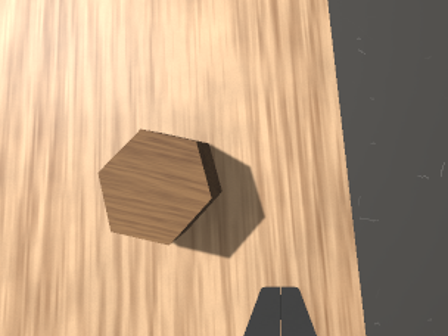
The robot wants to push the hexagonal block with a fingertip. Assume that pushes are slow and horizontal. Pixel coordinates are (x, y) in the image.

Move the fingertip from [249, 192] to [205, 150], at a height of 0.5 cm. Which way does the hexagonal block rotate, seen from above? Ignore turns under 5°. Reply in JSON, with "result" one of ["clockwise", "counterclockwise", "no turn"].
{"result": "counterclockwise"}
